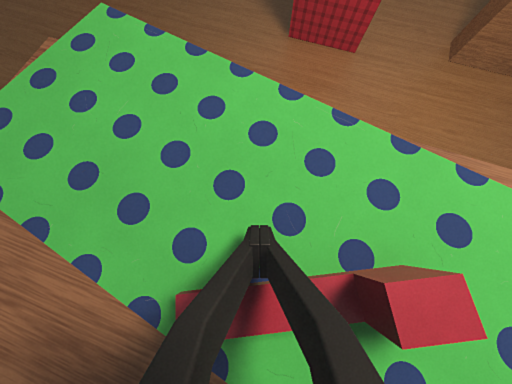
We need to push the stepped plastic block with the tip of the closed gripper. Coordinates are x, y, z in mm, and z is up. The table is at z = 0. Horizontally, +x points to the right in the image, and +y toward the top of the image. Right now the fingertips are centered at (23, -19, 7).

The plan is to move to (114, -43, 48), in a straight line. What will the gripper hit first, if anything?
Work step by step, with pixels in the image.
Path of the gripper's tip: (259, 239) to (464, 295)
Height above the table: 7 mm to 48 mm
After 58 mm, a finger hits the stepped plastic block at (384, 283).
Answer: The stepped plastic block
